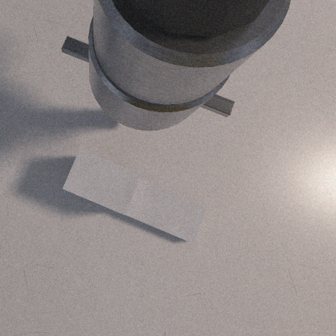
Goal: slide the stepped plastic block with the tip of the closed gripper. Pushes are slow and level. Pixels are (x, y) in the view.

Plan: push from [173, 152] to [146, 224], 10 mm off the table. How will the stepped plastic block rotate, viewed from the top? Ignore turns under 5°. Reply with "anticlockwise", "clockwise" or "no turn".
clockwise
